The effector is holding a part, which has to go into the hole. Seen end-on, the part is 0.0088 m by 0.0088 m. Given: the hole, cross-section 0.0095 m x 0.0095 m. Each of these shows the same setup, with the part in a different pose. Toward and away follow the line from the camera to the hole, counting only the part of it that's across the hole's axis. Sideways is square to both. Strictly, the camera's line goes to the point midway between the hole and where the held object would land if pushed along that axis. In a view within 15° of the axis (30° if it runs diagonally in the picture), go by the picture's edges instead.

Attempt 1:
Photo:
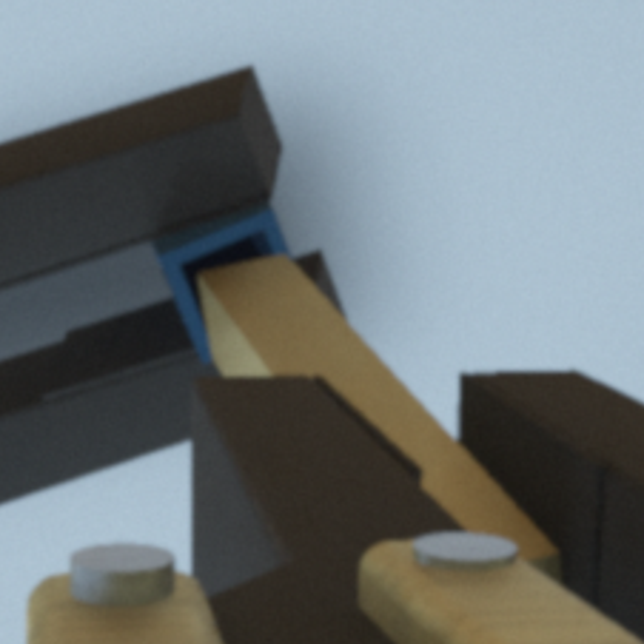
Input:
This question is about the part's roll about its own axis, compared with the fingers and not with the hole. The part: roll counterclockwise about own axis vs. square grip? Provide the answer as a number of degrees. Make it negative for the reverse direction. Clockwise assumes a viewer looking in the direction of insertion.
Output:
11.0

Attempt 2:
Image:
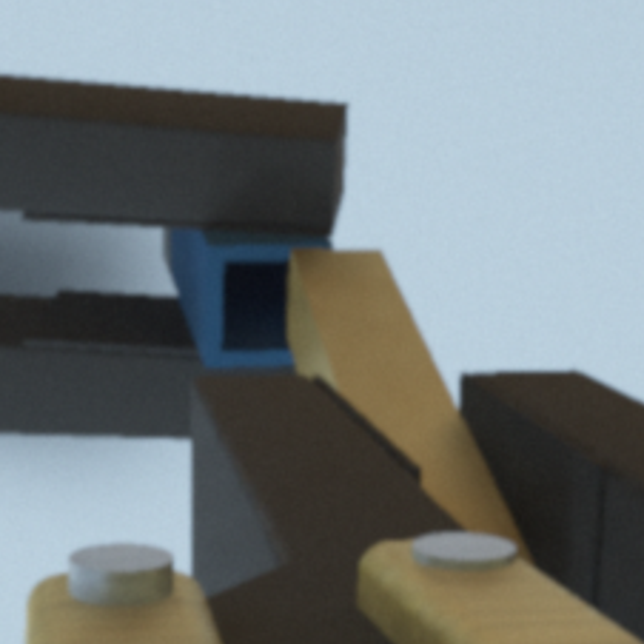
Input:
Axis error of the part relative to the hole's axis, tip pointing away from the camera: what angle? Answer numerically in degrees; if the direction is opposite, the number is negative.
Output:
2.4
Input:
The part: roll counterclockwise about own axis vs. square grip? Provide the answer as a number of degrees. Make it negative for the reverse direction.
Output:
0.0

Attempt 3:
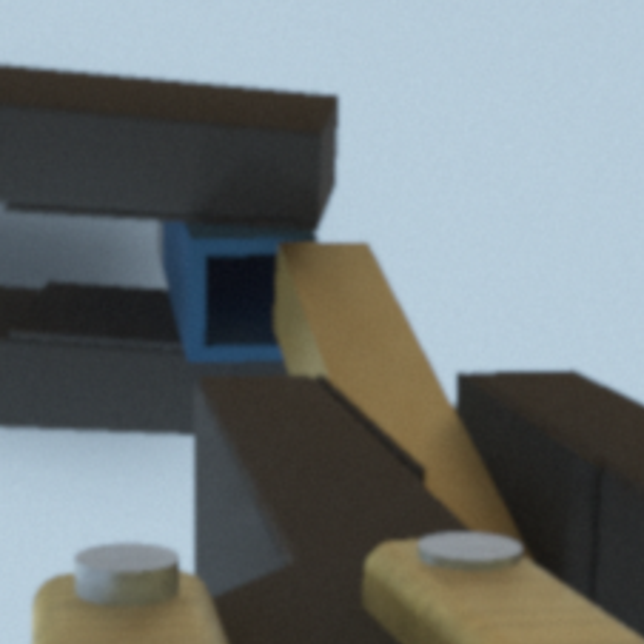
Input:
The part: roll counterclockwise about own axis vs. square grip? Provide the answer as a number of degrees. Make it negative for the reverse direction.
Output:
0.0

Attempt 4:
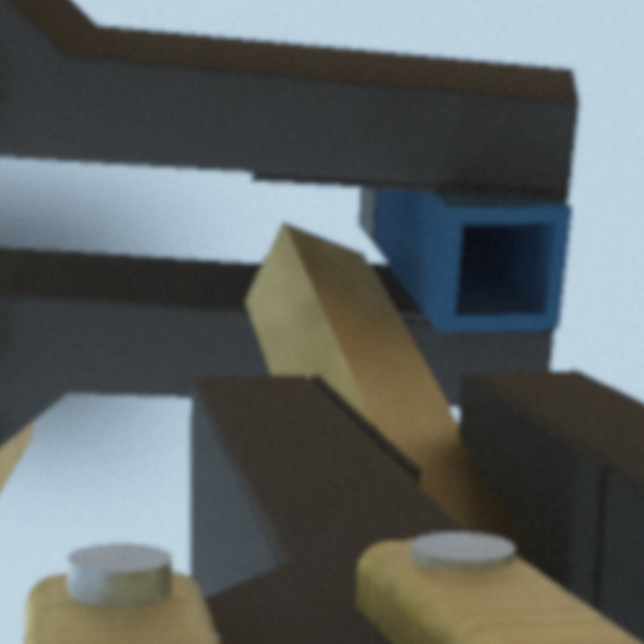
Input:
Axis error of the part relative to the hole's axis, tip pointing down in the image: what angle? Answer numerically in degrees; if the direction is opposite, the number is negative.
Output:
-1.9
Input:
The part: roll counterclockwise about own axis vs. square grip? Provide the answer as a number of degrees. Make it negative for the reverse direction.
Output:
-21.4

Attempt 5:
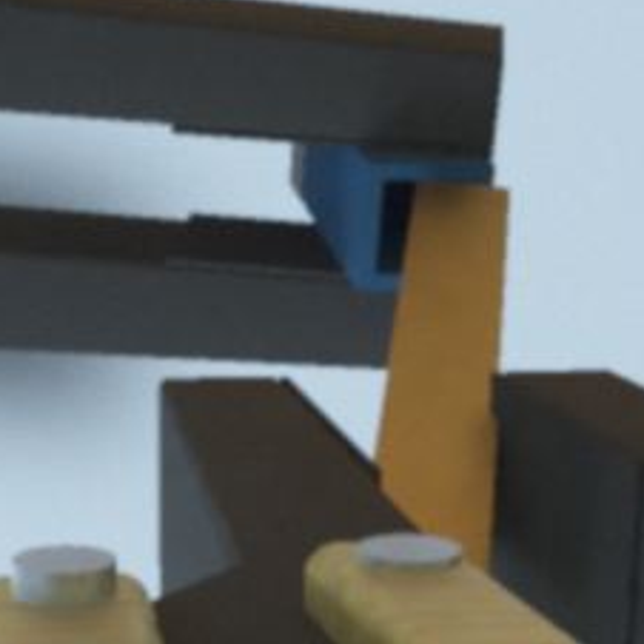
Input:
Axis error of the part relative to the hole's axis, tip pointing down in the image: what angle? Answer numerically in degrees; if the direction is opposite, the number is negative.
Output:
-7.8
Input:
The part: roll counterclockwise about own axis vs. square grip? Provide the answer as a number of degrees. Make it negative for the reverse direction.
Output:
1.2

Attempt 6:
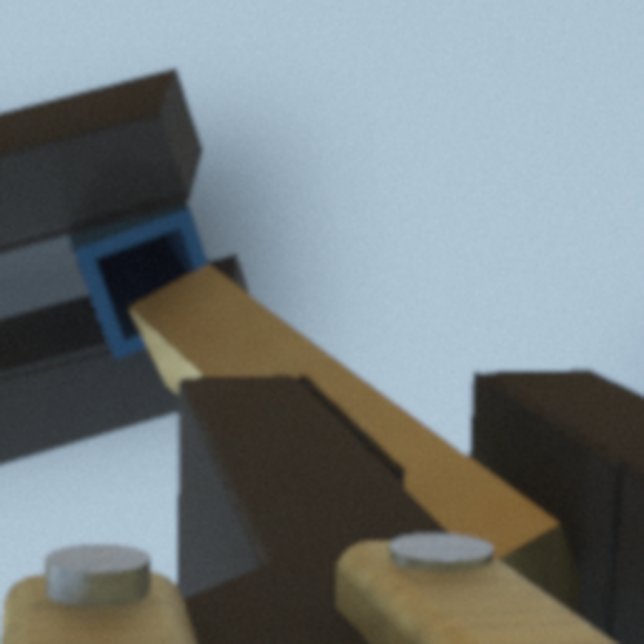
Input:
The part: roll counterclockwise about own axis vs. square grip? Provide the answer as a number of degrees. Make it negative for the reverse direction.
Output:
25.8

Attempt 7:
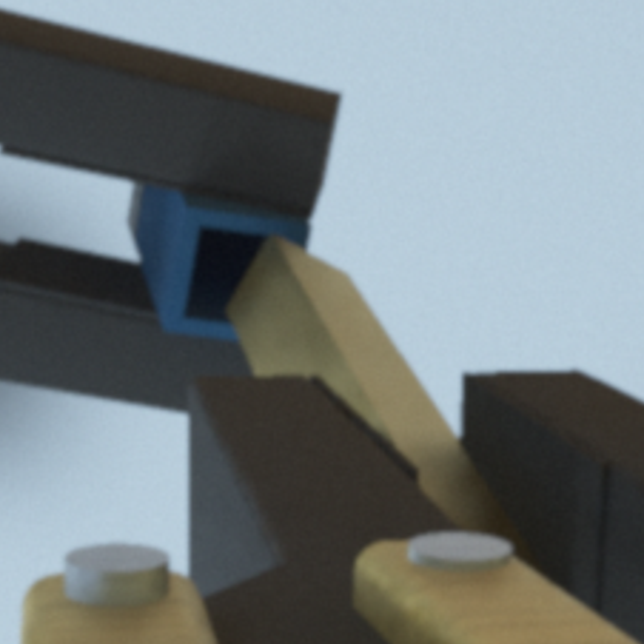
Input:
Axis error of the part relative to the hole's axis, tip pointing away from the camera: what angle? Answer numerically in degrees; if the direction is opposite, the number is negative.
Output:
-0.1
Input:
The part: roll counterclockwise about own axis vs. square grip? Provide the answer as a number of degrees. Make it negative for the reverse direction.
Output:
-28.1

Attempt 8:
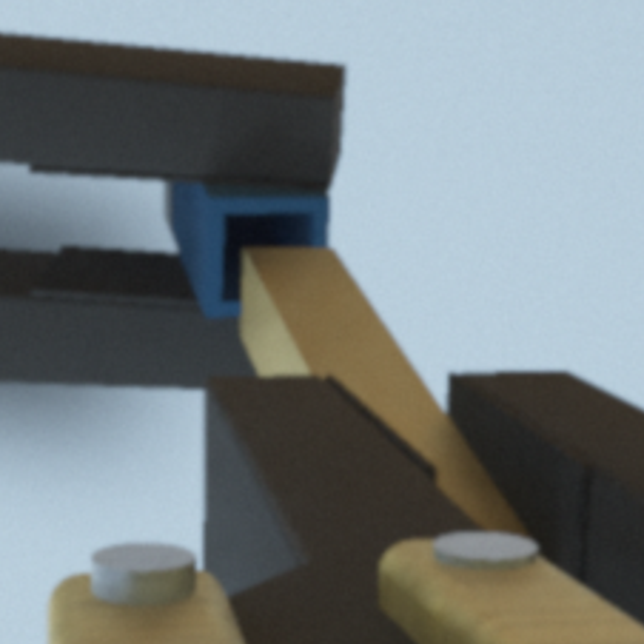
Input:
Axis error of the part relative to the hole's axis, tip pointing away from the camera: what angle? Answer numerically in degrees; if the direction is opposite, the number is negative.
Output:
0.0
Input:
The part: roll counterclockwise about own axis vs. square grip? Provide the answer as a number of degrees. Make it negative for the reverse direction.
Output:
0.0
